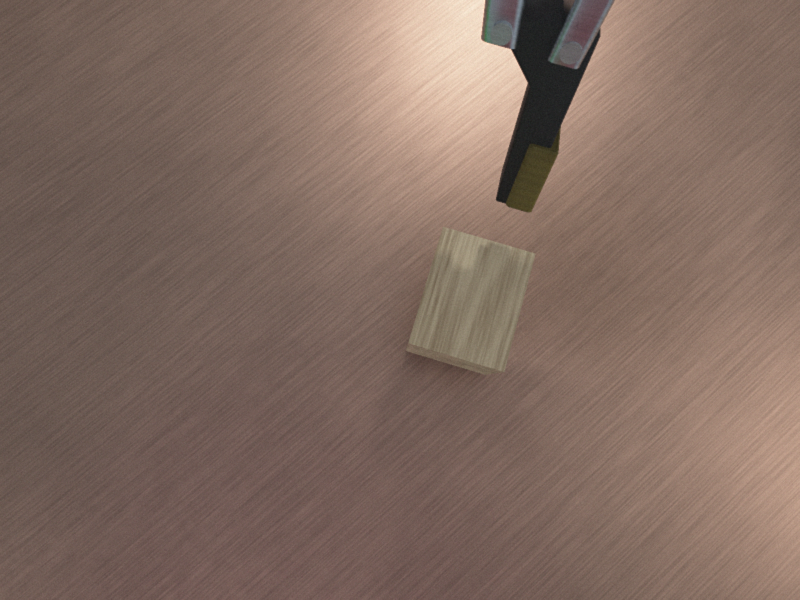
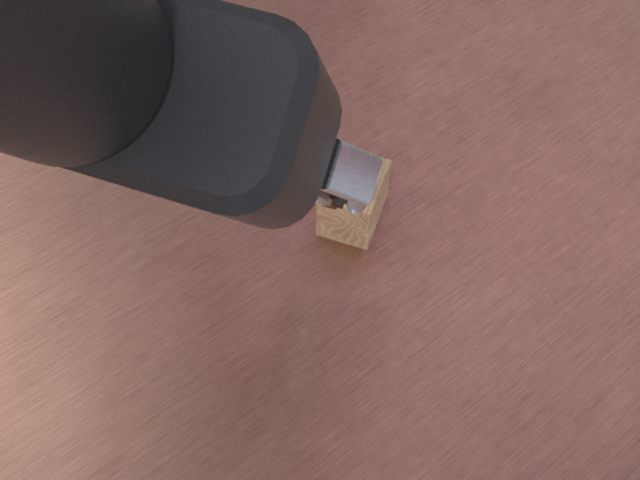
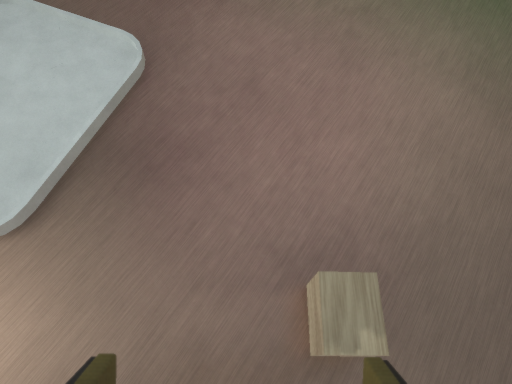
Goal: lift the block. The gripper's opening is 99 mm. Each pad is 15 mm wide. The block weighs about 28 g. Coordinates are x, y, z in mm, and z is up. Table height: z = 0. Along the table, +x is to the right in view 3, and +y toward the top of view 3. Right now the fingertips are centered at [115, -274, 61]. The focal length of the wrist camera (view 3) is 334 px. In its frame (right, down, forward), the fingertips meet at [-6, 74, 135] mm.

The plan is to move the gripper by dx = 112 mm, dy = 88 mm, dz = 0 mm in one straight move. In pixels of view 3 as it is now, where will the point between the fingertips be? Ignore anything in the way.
[454, 188]

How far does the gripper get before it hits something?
All the way
